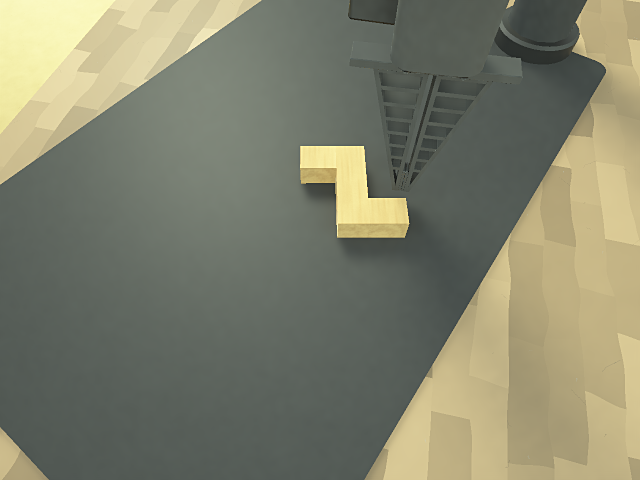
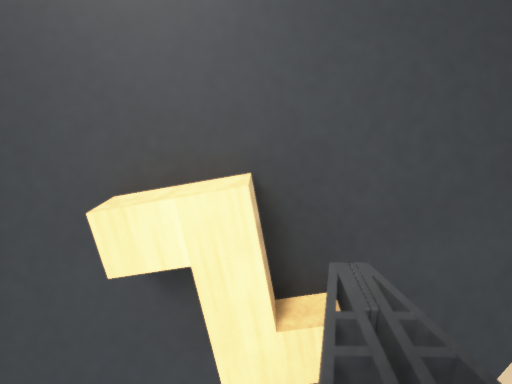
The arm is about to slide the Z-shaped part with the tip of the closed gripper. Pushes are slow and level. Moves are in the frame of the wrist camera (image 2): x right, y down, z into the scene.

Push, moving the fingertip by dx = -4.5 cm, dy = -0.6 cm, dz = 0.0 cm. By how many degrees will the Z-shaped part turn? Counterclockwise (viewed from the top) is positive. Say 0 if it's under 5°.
14

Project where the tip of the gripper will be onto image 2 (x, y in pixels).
(229, 258)
